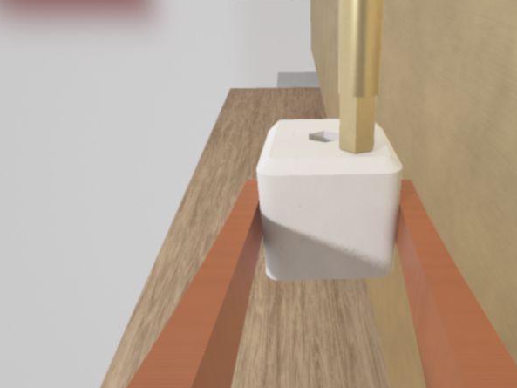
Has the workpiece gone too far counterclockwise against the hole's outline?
No
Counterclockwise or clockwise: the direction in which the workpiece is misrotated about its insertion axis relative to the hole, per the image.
clockwise
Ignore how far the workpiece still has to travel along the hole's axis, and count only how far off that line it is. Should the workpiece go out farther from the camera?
Yes
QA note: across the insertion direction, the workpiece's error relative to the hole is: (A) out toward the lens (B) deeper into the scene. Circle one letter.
A
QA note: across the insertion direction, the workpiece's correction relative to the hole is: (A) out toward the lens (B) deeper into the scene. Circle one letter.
B
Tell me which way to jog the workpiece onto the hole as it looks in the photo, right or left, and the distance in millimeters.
Left, 6.1 millimeters
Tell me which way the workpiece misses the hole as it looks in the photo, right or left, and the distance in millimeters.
Right, 6.1 millimeters
